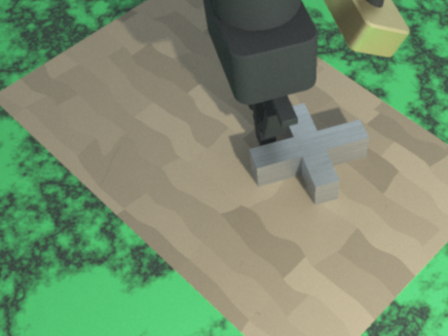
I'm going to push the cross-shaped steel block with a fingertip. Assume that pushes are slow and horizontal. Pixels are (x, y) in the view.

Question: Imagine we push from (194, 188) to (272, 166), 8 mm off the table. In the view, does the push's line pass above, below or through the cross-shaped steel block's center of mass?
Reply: Through it

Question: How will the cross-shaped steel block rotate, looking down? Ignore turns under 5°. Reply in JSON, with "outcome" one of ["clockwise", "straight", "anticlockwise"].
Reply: {"outcome": "straight"}
